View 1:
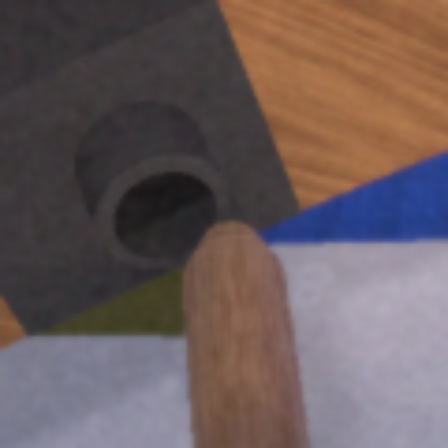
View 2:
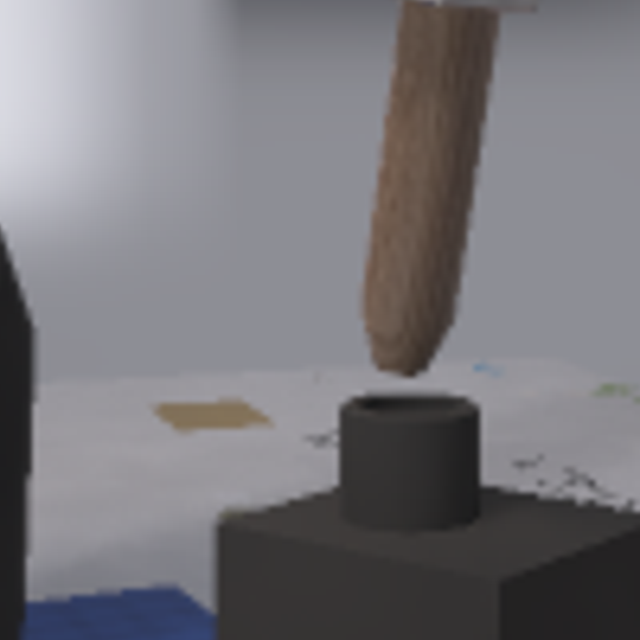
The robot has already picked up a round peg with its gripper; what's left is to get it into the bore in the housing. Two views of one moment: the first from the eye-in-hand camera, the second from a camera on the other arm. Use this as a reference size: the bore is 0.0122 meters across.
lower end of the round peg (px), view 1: (229, 242)
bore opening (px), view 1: (165, 216)
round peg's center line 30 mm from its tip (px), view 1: (249, 424)
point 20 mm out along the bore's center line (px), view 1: (210, 320)
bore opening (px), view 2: (410, 404)
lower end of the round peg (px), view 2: (399, 367)
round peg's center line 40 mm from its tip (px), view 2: (446, 38)
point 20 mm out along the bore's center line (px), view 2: (411, 233)
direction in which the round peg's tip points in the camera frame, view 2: [-0.13, 0.94, 0.31]
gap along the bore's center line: 3 mm
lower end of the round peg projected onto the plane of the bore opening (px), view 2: (399, 392)
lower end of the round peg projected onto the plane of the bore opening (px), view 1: (222, 228)

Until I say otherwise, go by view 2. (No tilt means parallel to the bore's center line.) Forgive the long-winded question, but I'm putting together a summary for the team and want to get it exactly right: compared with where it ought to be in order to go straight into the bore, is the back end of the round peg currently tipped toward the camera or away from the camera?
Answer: Toward

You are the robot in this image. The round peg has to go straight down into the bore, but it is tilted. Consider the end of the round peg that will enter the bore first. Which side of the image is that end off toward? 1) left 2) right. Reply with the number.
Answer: 1

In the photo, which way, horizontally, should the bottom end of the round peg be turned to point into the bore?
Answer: Right

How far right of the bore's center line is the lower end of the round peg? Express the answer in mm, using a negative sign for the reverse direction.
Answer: -1

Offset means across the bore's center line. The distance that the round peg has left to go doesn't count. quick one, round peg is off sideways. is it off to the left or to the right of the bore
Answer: to the left

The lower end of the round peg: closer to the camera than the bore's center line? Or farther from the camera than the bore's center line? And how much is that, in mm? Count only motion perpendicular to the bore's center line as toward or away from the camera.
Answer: farther, 7 mm

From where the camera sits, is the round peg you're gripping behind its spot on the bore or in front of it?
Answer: Behind
